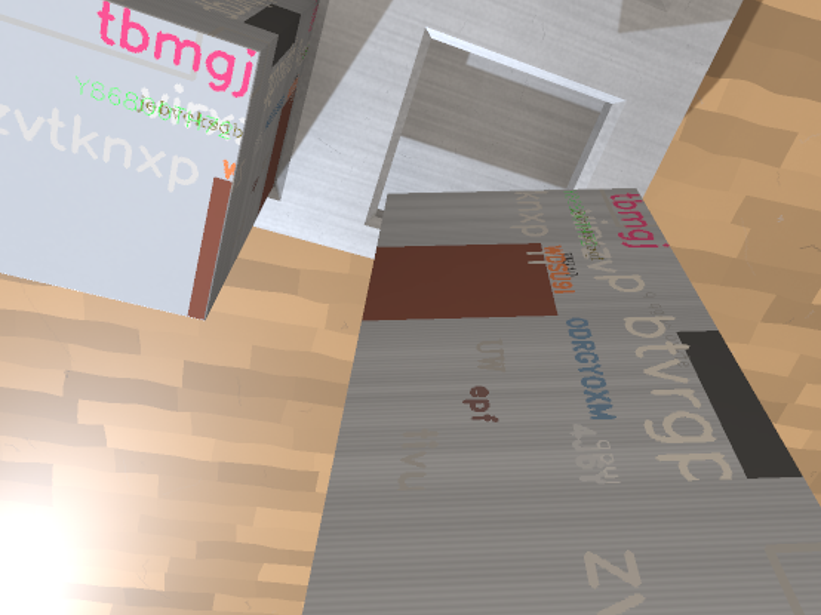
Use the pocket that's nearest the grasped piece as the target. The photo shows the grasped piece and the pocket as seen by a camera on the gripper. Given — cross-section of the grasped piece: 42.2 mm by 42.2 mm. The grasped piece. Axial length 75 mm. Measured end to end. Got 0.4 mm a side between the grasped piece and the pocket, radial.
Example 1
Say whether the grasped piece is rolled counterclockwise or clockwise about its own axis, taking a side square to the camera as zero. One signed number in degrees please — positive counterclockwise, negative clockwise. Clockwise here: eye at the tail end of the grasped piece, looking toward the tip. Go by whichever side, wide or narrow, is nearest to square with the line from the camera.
-7
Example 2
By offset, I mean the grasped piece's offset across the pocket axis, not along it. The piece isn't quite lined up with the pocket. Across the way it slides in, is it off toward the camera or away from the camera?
away
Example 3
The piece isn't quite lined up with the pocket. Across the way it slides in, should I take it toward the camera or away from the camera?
toward
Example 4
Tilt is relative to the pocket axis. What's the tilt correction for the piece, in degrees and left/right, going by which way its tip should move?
4° left
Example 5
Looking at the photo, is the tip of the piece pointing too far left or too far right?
It's pointing too far right.
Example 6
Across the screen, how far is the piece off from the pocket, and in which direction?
3.6 mm to the left
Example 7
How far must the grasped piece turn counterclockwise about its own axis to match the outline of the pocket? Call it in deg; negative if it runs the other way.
-21
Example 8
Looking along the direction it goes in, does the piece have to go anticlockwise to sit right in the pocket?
No
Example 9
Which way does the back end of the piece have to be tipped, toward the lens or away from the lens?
Toward the lens
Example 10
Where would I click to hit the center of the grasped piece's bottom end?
(510, 294)
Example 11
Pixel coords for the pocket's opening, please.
(491, 164)
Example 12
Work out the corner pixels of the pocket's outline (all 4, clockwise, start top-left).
(431, 39), (614, 106), (541, 267), (374, 220)
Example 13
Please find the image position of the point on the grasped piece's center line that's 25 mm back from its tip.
(522, 384)
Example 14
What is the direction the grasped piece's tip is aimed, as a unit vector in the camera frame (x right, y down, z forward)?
[-0.04, -0.52, 0.85]
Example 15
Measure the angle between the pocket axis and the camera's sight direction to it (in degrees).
21
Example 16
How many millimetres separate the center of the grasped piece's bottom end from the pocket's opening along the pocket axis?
38.7 mm
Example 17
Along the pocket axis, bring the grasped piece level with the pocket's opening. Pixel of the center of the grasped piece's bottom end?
(488, 210)
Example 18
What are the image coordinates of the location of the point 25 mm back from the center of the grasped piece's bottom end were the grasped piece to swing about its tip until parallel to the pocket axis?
(532, 377)
